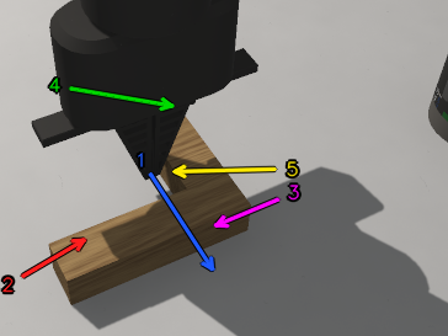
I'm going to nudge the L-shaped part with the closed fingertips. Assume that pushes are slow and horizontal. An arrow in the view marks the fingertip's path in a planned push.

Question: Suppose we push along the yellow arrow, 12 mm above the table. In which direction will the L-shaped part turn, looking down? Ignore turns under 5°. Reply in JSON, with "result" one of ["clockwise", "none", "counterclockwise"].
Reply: {"result": "counterclockwise"}
